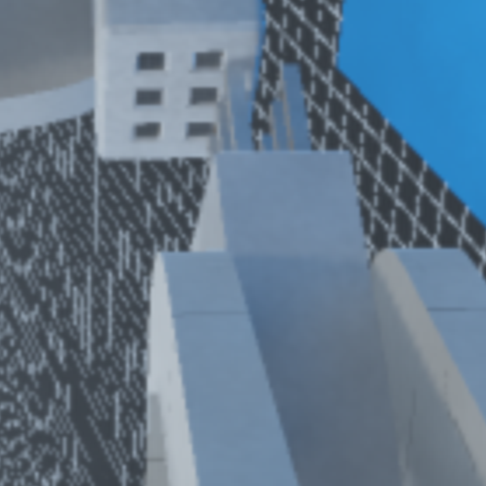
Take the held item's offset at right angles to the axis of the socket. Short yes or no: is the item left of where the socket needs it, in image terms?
No
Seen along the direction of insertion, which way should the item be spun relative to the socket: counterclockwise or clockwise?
It should be spun counterclockwise.
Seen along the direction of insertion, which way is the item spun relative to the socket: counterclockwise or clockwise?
It's spun clockwise.
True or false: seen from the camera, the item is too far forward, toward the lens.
False
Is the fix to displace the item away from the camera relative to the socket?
No
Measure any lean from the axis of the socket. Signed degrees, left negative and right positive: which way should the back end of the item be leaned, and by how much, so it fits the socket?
-2°
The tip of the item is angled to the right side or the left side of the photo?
It is angled to the left side.
